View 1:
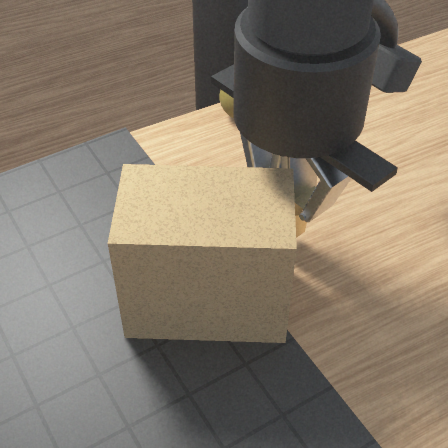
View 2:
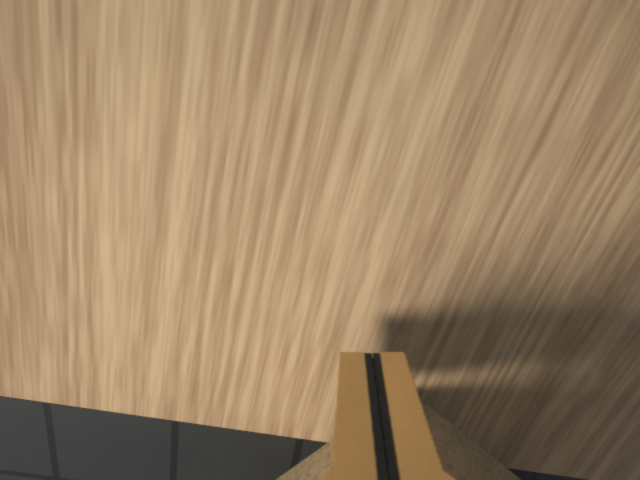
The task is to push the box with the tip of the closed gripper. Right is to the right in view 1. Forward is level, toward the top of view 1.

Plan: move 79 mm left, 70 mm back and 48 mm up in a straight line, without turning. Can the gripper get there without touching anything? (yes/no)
no
